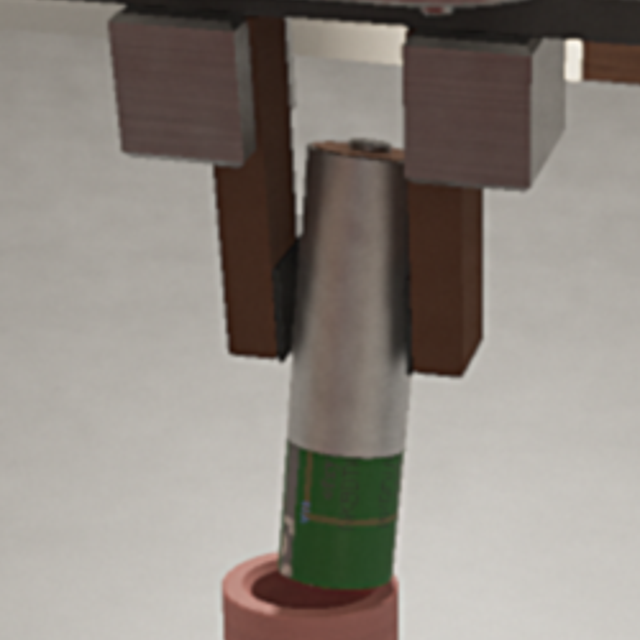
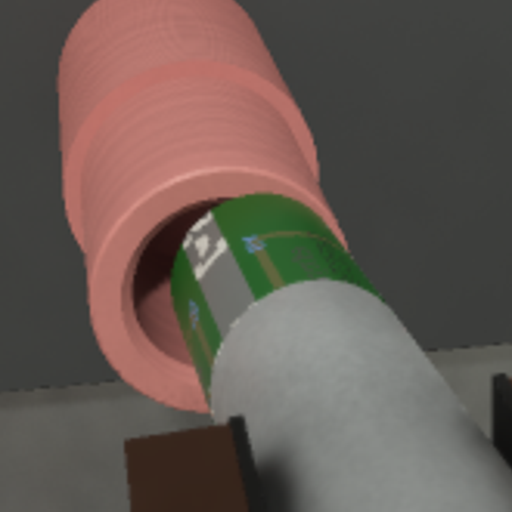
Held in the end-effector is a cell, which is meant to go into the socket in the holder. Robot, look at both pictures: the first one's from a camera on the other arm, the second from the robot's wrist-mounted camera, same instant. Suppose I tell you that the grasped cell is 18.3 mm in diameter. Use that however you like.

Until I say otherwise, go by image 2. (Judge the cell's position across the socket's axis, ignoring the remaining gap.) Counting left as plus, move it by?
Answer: 3.8 mm

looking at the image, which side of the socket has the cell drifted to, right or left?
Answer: right

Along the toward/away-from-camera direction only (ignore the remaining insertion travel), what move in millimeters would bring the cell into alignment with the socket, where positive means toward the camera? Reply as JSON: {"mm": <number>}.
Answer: {"mm": -1.1}

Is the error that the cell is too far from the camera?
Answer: No

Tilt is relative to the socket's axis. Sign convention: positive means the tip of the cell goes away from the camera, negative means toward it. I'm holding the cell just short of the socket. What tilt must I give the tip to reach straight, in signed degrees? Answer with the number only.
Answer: -6

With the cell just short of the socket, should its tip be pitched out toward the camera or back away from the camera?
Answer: Out toward the camera
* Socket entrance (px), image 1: (310, 581)
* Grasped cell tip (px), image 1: (335, 572)
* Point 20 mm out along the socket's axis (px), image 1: (308, 462)
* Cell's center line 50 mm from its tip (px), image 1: (361, 253)
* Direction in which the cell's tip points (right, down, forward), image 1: [-0.13, 0.92, 0.38]
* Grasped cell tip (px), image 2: (257, 279)
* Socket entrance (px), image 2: (223, 293)
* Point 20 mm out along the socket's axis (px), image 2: (258, 421)
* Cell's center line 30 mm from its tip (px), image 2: (344, 441)
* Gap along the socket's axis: 1.3 mm
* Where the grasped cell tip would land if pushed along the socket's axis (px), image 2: (255, 272)
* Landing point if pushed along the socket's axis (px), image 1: (335, 579)
